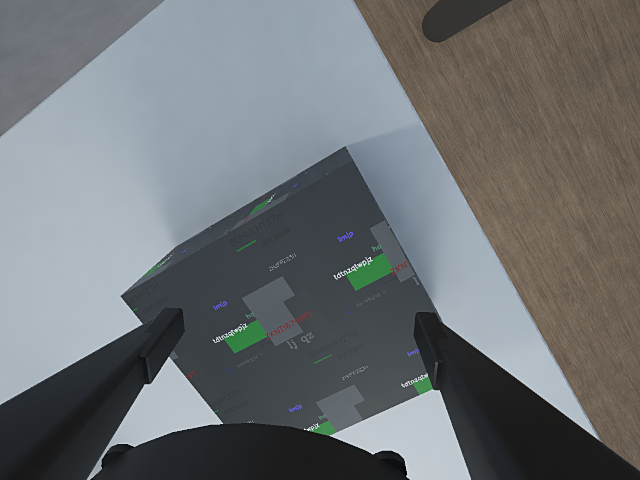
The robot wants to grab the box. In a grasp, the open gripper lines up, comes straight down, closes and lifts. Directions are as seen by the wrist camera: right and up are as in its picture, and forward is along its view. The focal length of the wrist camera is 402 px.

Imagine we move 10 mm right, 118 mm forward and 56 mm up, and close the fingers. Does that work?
No
